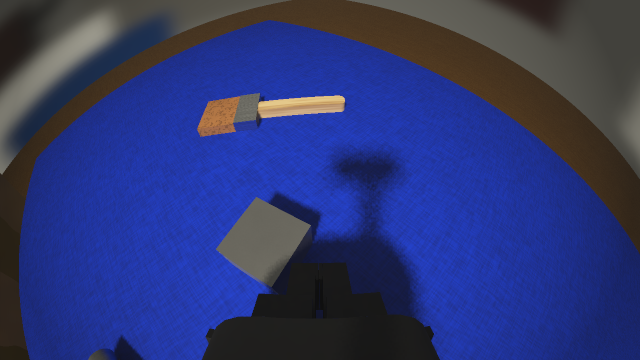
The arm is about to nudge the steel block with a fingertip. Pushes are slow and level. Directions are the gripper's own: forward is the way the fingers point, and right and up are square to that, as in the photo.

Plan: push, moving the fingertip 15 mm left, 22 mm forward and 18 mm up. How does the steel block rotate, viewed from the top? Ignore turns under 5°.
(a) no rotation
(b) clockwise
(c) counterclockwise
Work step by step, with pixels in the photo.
The push goes from (319, 278) to (295, 235).
In the photo, it goes mostly up.
The center of mass is at (267, 247). Projected to the push's height, it's at (265, 242).
The push's line passes right of the center of mass.
Pushing up, right of the center of mass, turns it counterclockwise.
Answer: c
